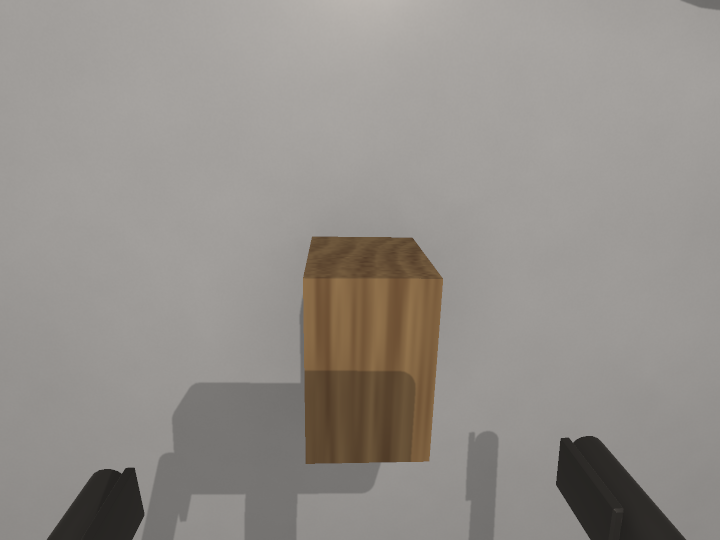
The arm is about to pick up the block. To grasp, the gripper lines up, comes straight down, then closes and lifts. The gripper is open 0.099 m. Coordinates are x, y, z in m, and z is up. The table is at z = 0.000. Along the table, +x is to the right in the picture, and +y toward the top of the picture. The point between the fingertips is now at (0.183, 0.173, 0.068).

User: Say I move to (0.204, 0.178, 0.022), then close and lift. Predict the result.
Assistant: It's held firmly, and lifts cleanly.
